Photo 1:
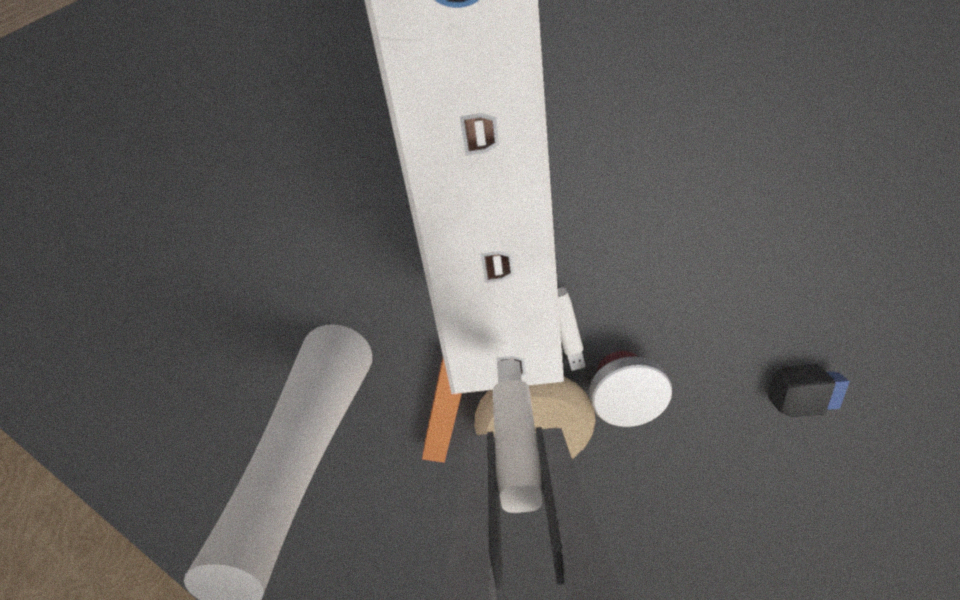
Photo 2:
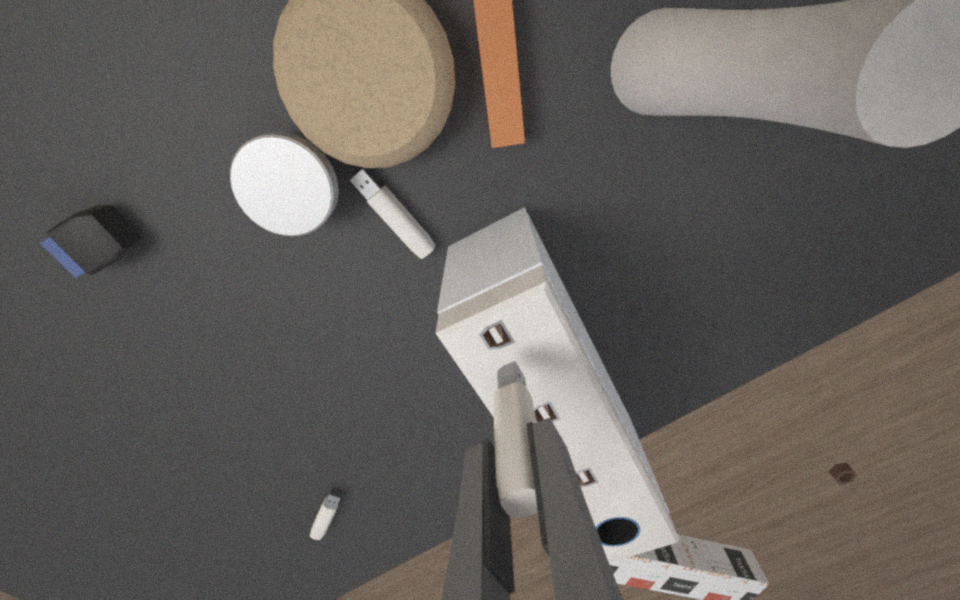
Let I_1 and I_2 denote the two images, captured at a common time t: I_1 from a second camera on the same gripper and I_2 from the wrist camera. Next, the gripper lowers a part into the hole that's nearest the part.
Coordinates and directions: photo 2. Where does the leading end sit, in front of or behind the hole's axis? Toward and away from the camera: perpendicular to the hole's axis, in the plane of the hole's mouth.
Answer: behind
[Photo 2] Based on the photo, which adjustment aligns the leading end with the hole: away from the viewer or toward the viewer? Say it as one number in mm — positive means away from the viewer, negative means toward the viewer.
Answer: -7.3
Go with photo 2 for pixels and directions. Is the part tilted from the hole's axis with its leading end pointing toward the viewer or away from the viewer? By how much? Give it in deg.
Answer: 0°
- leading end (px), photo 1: [509, 369]
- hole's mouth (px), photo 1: [511, 368]
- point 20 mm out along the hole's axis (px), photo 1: [515, 405]
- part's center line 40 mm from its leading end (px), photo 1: [518, 466]
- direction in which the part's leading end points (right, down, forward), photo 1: [0.00, -0.47, 0.88]
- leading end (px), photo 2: [510, 372]
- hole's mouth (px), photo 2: [496, 336]
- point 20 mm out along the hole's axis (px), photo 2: [498, 372]
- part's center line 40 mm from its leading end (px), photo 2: [519, 470]
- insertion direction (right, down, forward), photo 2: [0.00, -0.47, 0.88]
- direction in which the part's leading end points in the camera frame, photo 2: [0.00, -0.47, 0.88]
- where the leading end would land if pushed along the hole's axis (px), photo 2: [508, 353]
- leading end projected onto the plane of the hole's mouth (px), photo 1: [507, 349]
